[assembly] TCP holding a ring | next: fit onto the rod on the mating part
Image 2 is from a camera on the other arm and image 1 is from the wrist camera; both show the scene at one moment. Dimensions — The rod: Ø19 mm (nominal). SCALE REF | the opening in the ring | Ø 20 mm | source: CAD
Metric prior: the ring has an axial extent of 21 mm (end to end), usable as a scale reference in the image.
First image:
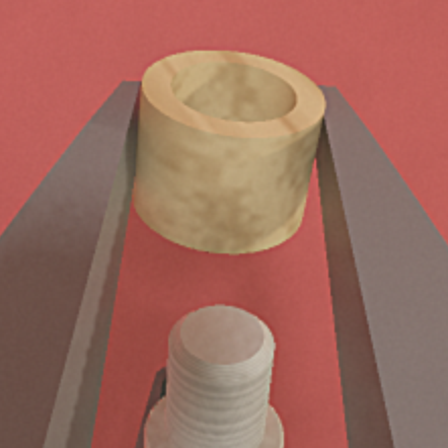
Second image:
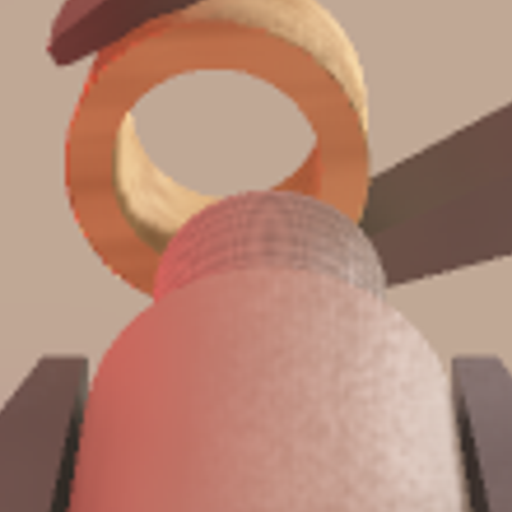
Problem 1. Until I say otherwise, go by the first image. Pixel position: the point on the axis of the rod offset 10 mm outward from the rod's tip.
(225, 290)
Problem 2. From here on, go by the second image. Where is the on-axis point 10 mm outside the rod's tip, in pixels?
(269, 238)
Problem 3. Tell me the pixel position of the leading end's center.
(216, 172)
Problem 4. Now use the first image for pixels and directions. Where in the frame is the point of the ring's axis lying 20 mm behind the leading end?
(233, 96)
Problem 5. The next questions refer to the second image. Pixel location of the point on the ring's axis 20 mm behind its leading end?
(226, 109)
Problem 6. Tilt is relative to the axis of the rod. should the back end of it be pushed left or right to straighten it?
left
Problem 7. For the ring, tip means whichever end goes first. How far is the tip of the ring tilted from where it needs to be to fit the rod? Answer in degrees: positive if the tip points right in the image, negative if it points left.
-2°
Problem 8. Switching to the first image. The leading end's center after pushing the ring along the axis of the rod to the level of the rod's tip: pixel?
(209, 315)
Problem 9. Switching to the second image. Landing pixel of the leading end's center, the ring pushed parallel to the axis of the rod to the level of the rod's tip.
(209, 287)
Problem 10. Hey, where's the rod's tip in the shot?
(269, 286)
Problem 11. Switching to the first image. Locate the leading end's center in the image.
(217, 201)
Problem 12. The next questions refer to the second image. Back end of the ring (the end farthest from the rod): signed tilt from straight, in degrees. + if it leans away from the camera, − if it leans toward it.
3°
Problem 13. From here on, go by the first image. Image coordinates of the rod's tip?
(222, 333)
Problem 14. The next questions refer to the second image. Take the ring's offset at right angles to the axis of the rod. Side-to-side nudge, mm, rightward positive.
5 mm
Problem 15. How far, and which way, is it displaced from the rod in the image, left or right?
5 mm left
